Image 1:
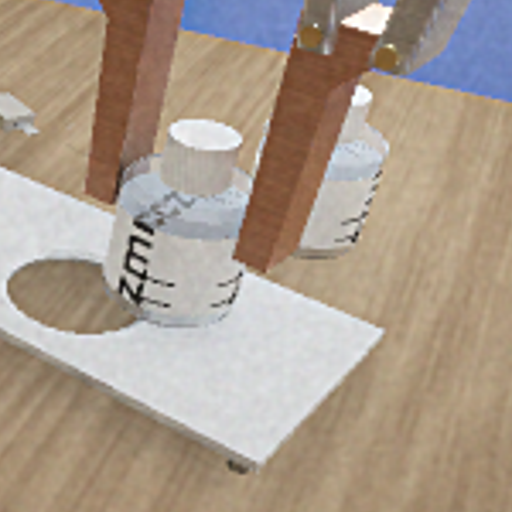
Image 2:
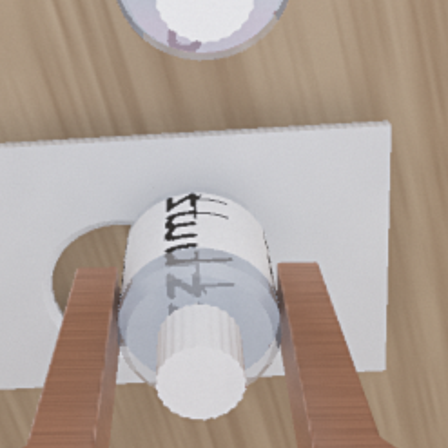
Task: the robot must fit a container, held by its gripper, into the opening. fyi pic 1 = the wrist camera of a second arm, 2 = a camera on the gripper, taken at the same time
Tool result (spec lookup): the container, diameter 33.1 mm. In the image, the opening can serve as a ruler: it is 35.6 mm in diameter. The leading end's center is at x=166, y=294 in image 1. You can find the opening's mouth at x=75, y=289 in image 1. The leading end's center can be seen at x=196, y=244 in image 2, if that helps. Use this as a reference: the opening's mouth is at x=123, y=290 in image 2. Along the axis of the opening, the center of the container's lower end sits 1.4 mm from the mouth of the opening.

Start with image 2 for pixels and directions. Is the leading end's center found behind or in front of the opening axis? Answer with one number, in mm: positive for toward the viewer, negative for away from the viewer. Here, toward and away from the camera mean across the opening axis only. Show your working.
Image 2: leading end at x=196, y=244, opening at x=123, y=290
Image 1: leading end at x=166, y=294, opening at x=75, y=289
Let g be the gap along the axis, d the offset away from image 2's camera, and s the offset to the right in image 2
s ≈ 17.2 mm
In image 2 it looks -12.1 mm out along the axis: 0.59 g + 0.8 d - 0.06 s = -12.1
In image 1 it looks 2.6 mm out along the axis: 0.84 g - 0.45 d - 0.31 s = 2.6
Solving: g = 1.5 mm, d = -14.9 mm
Answer: 14.9

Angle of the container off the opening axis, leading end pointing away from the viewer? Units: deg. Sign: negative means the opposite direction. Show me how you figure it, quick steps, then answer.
If it were straight, the container would be seen about 33° from end-on
It's seen about 33° from end-on
Its back end leans 33 - 33 = 0°
Answer: 0
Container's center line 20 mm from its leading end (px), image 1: x=182, y=227
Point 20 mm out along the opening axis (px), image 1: x=88, y=222
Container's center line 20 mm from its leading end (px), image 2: x=198, y=297
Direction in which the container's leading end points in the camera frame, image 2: [0.01, -0.32, 0.95]
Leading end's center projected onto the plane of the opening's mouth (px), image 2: x=196, y=241
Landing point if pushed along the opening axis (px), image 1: x=165, y=299

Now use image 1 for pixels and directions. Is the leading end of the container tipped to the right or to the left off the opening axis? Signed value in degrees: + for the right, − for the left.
0
